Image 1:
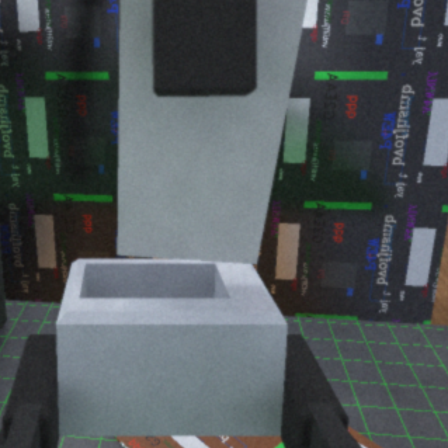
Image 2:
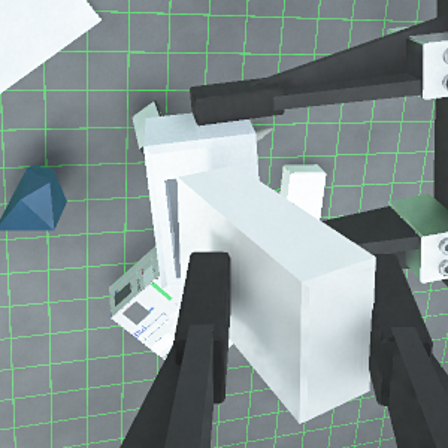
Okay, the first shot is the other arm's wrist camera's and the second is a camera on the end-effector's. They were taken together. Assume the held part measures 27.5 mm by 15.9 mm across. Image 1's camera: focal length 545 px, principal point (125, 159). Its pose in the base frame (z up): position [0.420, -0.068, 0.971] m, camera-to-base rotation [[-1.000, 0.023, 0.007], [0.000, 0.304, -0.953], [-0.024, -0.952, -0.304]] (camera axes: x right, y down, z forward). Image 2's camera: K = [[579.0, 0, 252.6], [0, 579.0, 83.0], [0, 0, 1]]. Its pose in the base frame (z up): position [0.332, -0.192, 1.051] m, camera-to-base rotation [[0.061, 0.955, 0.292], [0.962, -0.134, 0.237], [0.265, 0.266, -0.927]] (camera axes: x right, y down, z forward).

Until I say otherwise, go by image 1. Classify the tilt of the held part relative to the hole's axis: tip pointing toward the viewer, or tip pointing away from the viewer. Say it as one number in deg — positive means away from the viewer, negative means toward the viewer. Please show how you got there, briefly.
If it were straight, the held part would be seen about 71° from end-on
It's seen about 50° from end-on
Its tail end leans 71 - 50 = 21° toward the viewer, so its tip points away from the viewer
So: 21
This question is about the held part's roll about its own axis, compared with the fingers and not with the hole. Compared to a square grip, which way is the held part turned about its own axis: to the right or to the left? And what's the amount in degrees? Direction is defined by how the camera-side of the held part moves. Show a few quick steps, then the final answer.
Across its tip, its midline runs from (125, 233) to (246, 241)
Square in the fingers, that would run from (125, 232) to (246, 241)
So it's rolled about 1° to the right
So: right, 1 degree
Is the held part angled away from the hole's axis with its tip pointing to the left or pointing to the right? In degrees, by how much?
left, 3 degrees
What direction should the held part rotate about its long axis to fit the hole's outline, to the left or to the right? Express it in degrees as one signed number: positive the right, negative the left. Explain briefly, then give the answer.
Across its tip, its midline runs from (125, 233) to (246, 241)
Matched to the hole, that would run from (124, 236) to (246, 237)
So it's rolled about 4° to the left
So: 4
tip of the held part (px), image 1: (185, 237)
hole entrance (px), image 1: (152, 279)
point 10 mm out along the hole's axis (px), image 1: (152, 235)
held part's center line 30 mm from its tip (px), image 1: (197, 110)
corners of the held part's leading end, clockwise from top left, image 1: (127, 213), (243, 220), (250, 264), (122, 255)
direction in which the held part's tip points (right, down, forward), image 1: [-0.02, 0.85, 0.53]
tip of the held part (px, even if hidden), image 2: (206, 220)
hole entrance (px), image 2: (204, 225)
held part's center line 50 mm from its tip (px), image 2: (323, 326)
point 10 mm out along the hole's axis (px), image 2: (207, 245)
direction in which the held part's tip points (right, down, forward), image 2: [-0.50, -0.19, 0.85]
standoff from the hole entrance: 9.8 mm
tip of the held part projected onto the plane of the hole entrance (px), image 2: (203, 203)
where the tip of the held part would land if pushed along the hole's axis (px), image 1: (184, 280)
